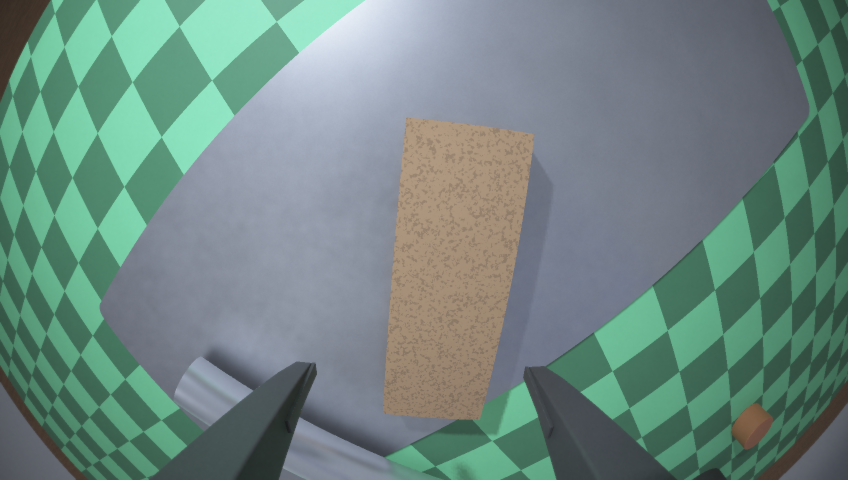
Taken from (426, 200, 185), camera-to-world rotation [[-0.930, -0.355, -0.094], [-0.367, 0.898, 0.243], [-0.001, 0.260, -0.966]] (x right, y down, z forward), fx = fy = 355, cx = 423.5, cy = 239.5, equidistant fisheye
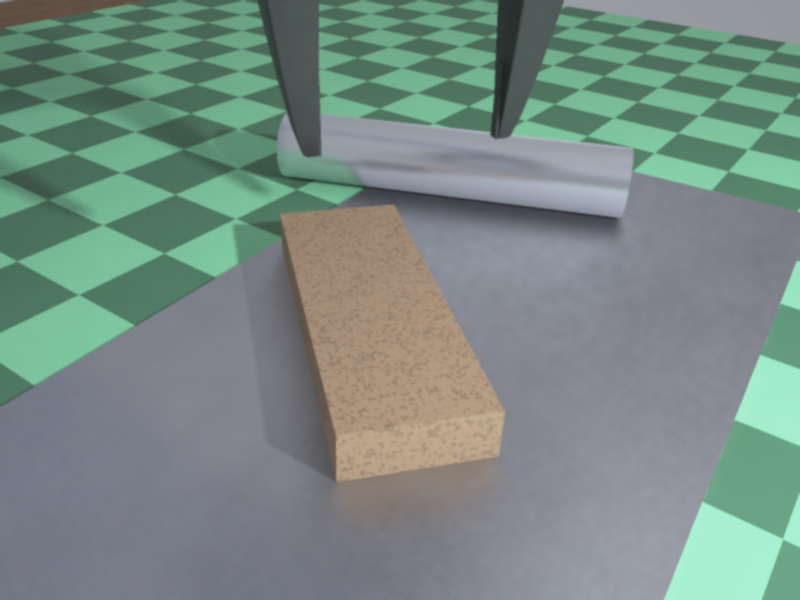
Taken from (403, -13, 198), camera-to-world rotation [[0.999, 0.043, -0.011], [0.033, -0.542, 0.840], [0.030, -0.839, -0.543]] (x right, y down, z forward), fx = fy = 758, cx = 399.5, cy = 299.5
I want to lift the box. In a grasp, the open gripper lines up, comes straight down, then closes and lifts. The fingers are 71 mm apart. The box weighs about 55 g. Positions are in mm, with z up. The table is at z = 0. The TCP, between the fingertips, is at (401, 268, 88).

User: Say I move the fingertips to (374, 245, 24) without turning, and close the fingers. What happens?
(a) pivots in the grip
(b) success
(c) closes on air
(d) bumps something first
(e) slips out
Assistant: c
